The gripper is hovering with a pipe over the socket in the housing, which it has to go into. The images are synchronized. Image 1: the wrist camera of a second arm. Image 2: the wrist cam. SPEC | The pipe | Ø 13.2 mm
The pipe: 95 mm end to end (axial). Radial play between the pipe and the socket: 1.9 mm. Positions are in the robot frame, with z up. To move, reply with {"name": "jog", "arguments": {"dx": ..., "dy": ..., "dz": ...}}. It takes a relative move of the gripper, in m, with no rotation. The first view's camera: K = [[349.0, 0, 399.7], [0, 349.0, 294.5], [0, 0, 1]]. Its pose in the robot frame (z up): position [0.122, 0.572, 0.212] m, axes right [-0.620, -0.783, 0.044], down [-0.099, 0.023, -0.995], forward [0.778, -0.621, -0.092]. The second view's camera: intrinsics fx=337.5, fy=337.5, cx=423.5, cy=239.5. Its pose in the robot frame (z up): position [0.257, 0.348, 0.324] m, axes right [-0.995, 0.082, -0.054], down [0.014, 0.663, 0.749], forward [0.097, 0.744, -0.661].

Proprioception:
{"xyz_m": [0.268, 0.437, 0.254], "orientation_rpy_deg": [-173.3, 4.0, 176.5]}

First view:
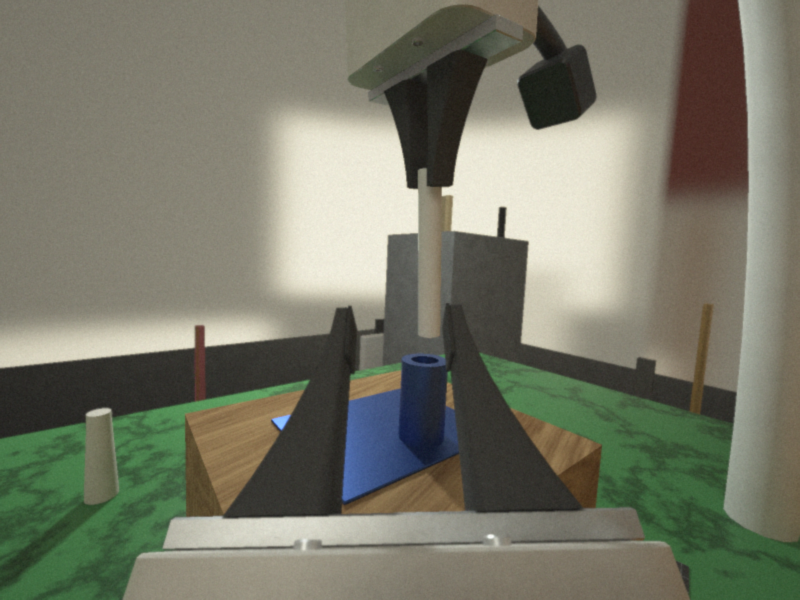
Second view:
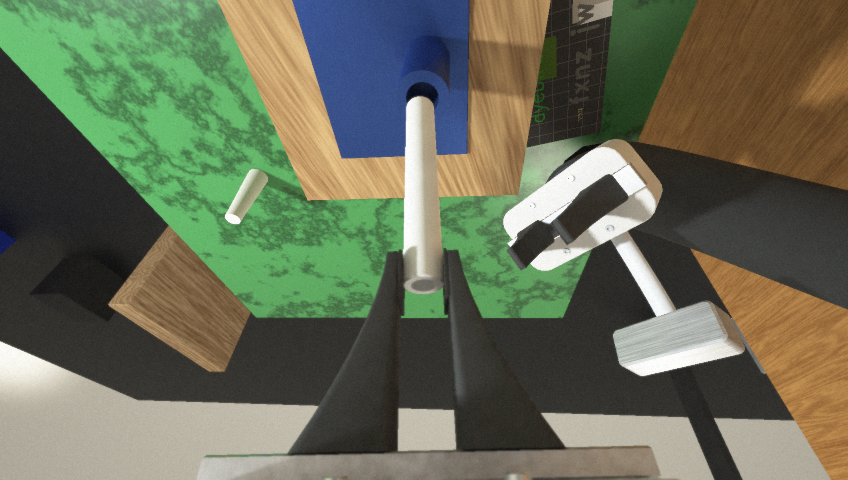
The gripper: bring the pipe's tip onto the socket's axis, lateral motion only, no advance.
{"name": "jog", "arguments": {"dx": 0.000, "dy": 0.002, "dz": 0.000}}
